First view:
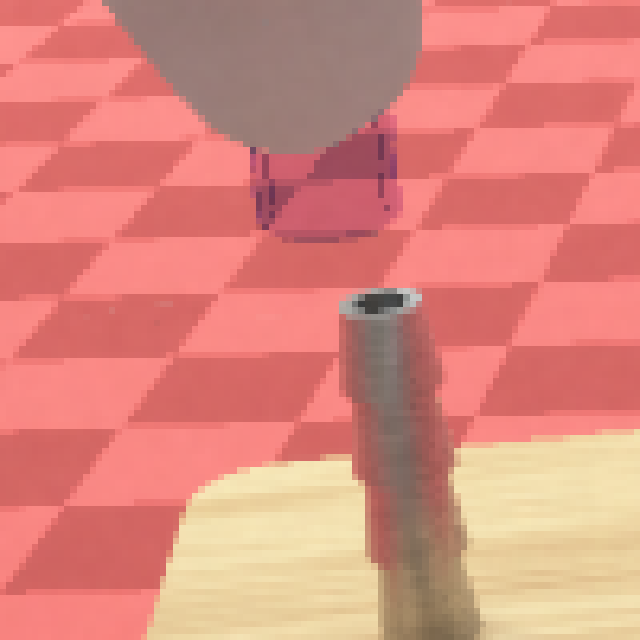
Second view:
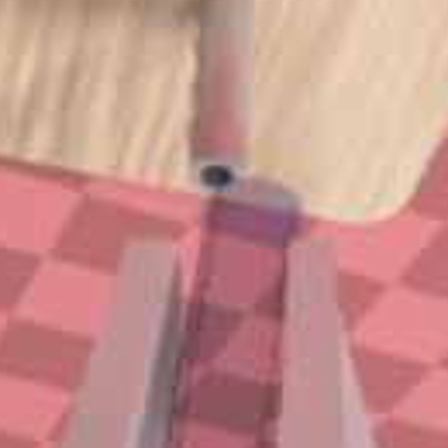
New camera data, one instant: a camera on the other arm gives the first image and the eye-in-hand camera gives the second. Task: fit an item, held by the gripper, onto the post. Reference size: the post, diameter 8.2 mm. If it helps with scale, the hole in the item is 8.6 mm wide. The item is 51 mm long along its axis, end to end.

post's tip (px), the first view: (380, 302)
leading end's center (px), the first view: (329, 215)
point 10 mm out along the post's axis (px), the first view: (361, 178)
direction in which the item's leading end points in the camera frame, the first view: [-0.02, 0.87, 0.50]
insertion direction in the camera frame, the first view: [0.05, 0.90, 0.44]
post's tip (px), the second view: (216, 176)
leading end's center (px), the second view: (255, 204)
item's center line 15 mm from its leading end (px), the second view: (239, 318)
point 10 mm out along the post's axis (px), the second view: (212, 245)
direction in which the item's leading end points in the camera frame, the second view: [0.09, -0.71, 0.70]
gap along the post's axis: 6 mm
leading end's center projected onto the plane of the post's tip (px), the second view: (257, 164)
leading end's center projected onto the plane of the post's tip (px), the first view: (340, 287)
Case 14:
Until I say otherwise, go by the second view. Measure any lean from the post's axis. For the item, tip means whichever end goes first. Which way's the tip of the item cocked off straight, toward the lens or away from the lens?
Toward
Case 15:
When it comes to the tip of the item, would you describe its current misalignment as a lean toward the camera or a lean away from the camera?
Toward
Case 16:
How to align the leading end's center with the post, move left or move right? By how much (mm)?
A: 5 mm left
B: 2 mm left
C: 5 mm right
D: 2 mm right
A
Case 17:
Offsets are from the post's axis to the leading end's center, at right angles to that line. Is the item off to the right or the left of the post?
It's off to the right.
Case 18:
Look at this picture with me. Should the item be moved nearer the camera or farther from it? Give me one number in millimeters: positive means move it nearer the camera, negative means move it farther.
-2 mm
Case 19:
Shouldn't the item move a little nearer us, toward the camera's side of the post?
No
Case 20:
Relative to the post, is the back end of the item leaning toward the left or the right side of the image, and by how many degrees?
Toward the left side, 5 degrees
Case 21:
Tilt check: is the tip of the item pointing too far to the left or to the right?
right
